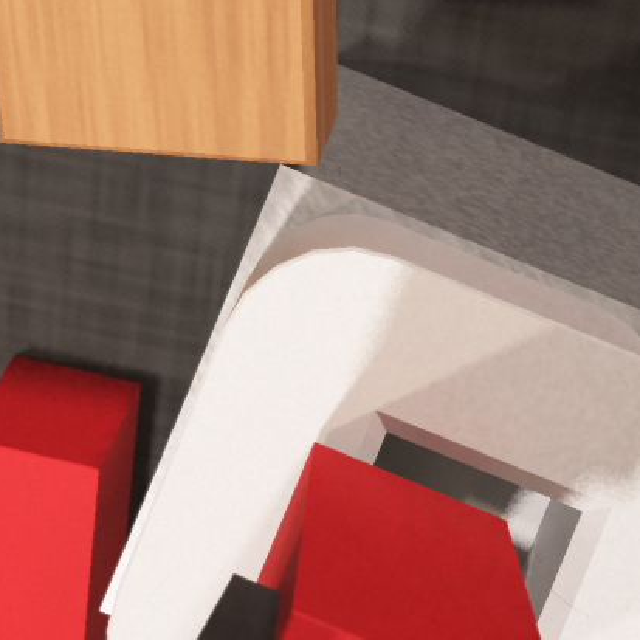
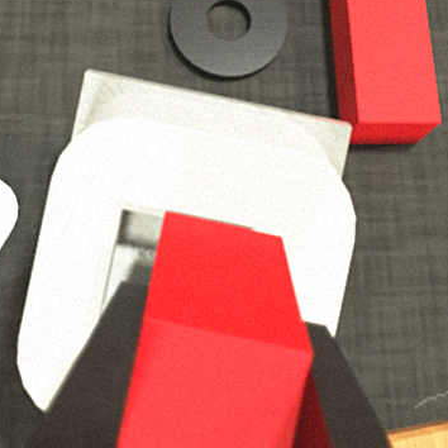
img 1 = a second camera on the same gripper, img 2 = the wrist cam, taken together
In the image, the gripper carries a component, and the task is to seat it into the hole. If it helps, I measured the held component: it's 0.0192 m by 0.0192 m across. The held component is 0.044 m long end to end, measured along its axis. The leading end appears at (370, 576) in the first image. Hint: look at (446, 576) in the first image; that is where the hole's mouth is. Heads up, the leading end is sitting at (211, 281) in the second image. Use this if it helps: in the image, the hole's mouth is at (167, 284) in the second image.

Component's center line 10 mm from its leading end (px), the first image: (371, 615)
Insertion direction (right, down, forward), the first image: [0.00, 0.00, 1.00]
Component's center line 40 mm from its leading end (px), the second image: (210, 403)
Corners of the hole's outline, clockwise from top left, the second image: (119, 211), (241, 236), (215, 358), (94, 332)
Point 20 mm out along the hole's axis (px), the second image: (160, 335)
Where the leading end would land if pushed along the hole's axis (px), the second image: (211, 279)
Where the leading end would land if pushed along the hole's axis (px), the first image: (370, 572)
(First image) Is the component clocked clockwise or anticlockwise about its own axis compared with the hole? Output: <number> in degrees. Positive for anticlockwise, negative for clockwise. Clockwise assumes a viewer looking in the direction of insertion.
0
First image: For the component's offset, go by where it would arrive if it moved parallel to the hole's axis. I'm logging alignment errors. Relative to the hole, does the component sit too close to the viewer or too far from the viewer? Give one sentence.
It sits too close to the viewer.
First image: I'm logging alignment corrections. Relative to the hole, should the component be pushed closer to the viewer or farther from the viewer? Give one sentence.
It should be pushed farther from the viewer.
